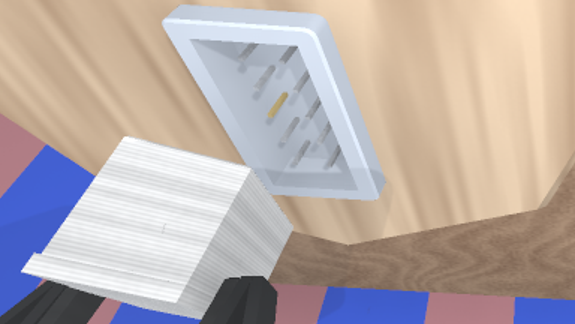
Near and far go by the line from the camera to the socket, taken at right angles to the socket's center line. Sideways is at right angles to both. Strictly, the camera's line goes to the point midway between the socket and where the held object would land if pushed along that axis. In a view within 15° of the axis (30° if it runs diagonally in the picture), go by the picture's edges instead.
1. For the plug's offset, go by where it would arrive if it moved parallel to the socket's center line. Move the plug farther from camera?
No
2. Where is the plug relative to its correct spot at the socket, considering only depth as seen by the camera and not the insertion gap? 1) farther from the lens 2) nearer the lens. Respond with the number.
1
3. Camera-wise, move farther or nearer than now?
Nearer
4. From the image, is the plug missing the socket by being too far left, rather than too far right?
Yes
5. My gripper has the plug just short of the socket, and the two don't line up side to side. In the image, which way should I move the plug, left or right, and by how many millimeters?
Right, 1.7 mm
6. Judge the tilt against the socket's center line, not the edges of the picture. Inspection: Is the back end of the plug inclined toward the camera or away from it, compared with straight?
The back end is inclined 18° away from the camera.
